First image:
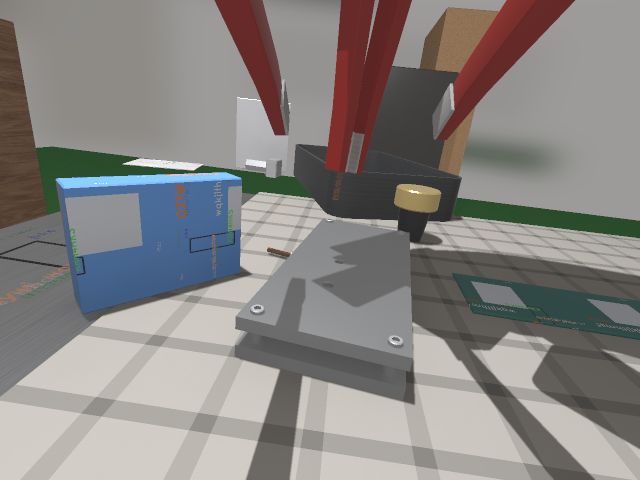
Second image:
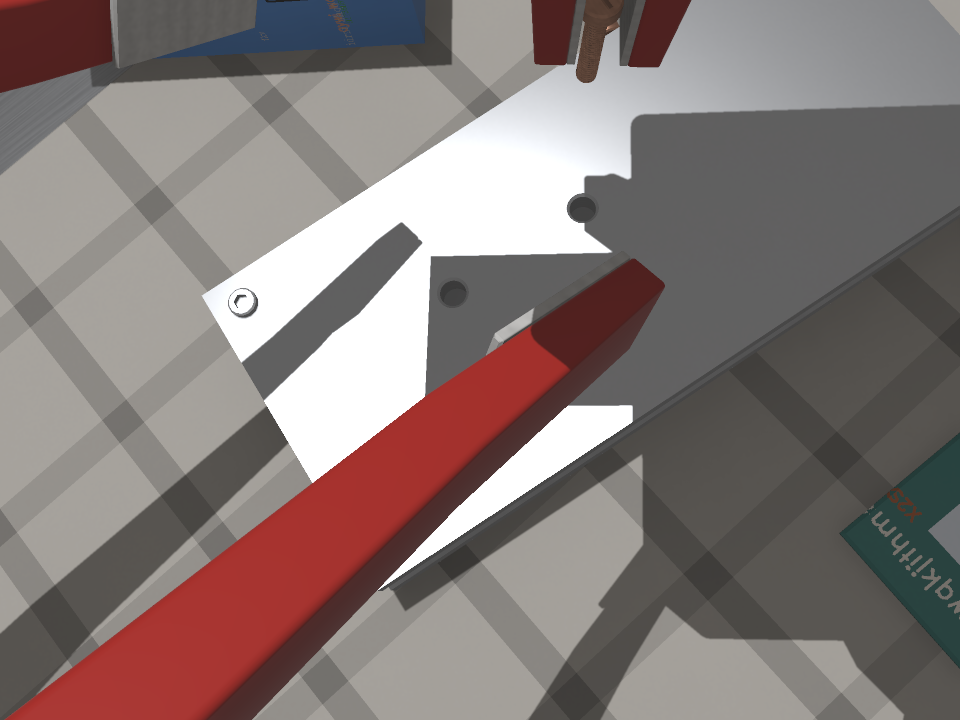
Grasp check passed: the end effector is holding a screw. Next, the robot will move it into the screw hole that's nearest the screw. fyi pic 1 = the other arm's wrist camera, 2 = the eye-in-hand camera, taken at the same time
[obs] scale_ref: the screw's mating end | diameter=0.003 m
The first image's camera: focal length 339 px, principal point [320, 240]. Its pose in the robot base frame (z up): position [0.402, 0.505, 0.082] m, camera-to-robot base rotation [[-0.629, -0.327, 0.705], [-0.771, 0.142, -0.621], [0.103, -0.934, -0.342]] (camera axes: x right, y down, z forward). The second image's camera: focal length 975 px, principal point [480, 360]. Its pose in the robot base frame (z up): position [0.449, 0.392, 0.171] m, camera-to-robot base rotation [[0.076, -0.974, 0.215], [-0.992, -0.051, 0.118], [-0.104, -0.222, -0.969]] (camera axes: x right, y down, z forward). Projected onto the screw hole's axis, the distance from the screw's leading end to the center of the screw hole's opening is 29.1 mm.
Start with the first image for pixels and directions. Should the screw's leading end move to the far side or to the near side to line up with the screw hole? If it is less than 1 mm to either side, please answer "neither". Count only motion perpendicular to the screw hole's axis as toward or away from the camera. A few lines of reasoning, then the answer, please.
The first image: tip at [335, 199], screw hole at [339, 261]
The second image: tip at [586, 74], screw hole at [582, 208]
Let g be the gap along the axis, d the offset away from the first image's camera, and s the offset to the right in the first image
s ≈ -5.8 mm
In the first image it looks 29.1 mm out along the axis: 0.92 g + 0.39 d + 0.01 s = 29.1
In the second image it looks 0.6 mm across the axis (right is positive): 0.74 d + 0.67 s = 0.6
Solving: g = 29.1 mm, d = 6.1 mm
So: Near side
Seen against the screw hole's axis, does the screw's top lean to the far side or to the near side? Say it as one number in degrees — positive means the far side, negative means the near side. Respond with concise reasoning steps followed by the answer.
If it were straight, the screw would be seen about 77° from end-on
It's seen about 81° from end-on
Its top leans 81 - 77 = 4° to the far side, so its tip points to the near side
So: 4
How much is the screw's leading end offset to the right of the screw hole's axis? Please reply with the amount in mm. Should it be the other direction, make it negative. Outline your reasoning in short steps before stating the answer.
Tip at [335, 199], screw hole at [339, 261]
Gap along the axis ≈ 29.1 mm
Pushed straight in, it lands at [328, 255]
Its miss has a component of 11.7 px left
Scale that way ≈ 2.01 px/mm
Offset = 11.7 / 2.01 = 5.8 mm
So: -5.8
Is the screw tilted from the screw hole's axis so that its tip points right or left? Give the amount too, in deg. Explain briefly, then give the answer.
Tip at [335, 199]
10 mm back along its center line: [339, 178]
If it were straight, that would be at [337, 178]
The difference has a component of 1.4 px right
At about 2.13 px/mm, that's 1.4 / 2.13 = 0.7 mm
Its top leans asin(0.7 / 10) = 4° that way, so its tip points left
So: Left, 4 deg
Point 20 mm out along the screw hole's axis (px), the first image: [344, 222]
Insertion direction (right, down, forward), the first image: [-0.10, 0.93, 0.34]
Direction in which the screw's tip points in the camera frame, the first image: [-0.17, 0.95, 0.27]
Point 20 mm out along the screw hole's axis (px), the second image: [582, 157]
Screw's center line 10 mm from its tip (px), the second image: [593, 35]
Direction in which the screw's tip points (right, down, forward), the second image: [0.00, 0.22, 0.97]
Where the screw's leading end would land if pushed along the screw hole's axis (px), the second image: [585, 161]
